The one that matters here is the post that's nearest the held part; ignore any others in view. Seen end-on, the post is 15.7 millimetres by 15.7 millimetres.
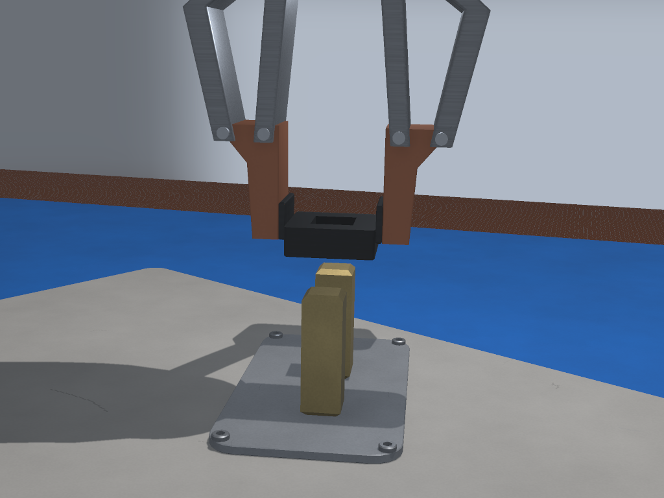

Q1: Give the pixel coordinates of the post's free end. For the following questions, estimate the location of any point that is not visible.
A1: (324, 291)
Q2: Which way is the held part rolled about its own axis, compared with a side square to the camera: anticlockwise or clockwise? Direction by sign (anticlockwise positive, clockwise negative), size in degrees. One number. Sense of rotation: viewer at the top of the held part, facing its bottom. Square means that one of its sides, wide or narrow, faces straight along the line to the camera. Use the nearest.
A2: -6
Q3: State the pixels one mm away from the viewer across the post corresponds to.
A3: 0.7
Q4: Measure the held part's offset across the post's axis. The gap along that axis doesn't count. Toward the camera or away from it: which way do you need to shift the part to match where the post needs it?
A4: Toward
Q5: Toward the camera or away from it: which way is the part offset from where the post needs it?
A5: Away
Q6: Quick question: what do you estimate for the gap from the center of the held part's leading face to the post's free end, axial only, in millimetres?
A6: 15.5 mm
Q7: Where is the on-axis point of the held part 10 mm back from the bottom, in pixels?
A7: (333, 223)
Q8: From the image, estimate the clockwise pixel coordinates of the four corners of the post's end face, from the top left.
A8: (311, 286), (341, 287), (338, 295), (307, 294)
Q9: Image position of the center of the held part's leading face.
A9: (333, 249)
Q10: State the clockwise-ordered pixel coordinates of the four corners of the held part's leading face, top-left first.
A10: (296, 238), (379, 241), (374, 260), (283, 256)
